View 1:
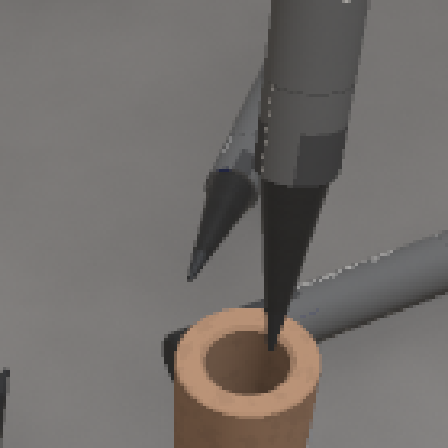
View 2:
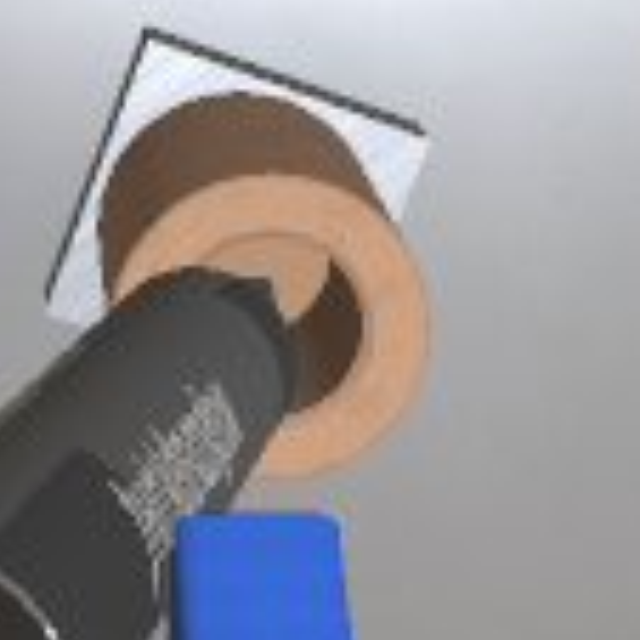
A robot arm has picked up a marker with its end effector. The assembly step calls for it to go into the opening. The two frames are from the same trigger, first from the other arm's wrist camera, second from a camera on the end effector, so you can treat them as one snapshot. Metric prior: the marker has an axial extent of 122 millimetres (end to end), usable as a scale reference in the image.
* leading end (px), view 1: [270, 348]
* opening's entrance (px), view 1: [247, 359]
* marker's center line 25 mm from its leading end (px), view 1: [288, 222]
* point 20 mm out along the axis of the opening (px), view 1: [255, 277]
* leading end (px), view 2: [264, 284]
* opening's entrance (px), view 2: [269, 331]
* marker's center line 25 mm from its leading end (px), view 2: [218, 340]
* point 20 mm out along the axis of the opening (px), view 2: [293, 405]
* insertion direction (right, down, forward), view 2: [0.00, -0.20, 0.98]
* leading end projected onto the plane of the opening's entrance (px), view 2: [263, 281]
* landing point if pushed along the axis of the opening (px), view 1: [270, 353]

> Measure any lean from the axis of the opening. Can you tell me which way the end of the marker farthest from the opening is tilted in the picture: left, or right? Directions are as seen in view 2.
Left

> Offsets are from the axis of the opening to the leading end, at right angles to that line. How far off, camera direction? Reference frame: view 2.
4 mm too close to the camera.

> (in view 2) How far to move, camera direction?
4 mm away from the camera.

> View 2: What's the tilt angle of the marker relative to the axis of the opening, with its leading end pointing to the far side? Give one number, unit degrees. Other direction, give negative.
10

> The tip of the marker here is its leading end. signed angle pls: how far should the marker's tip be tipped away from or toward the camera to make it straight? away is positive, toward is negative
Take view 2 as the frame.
-10°
